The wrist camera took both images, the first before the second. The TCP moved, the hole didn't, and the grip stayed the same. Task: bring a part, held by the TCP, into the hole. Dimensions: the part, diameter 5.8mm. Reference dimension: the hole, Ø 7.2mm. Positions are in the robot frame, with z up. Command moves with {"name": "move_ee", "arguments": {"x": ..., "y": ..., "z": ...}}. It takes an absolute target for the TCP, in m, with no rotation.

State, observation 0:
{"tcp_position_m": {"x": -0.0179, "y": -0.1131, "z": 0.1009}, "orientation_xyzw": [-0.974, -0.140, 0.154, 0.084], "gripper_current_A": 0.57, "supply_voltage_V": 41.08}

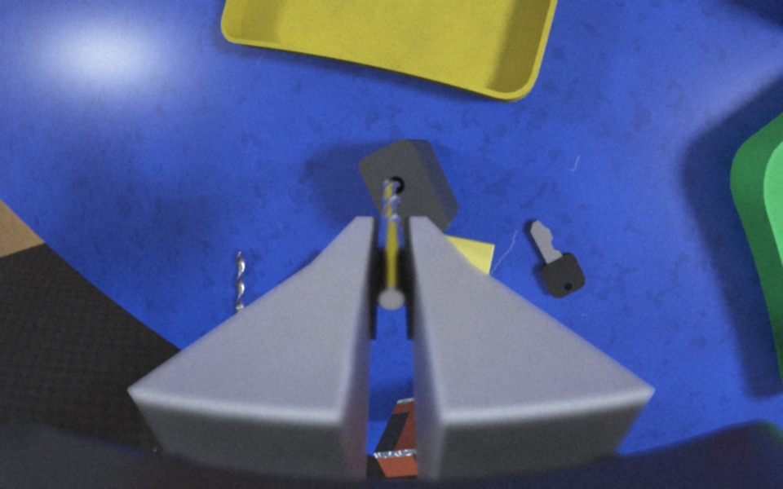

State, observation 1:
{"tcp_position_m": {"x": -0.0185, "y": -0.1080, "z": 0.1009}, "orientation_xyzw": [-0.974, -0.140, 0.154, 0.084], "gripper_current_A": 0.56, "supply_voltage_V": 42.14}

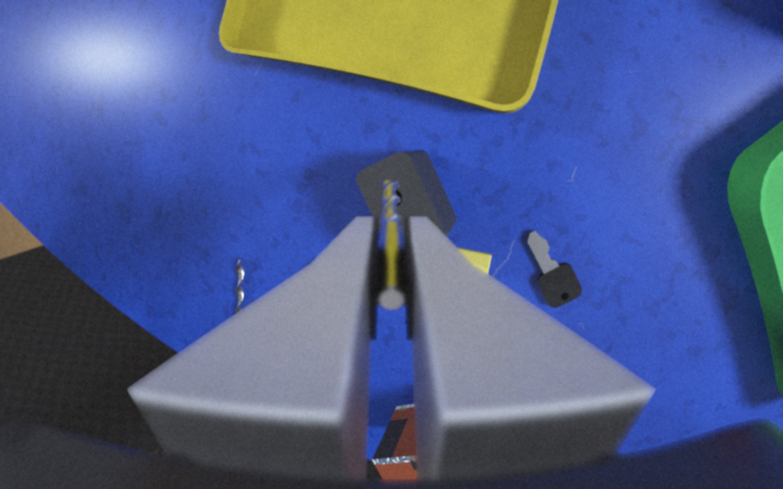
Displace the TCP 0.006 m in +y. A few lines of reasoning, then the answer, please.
Now at {"x": -0.0185, "y": -0.1080, "z": 0.1009}
Move by {"x": 0.0000, "y": 0.0060, "z": 0.0000}
x: -0.0185 + 0.0000 = -0.0185
y: -0.1080 + 0.0060 = -0.1020
z: 0.1009 + 0.0000 = 0.1009
Answer: {"name": "move_ee", "arguments": {"x": -0.0185, "y": -0.1020, "z": 0.1009}}
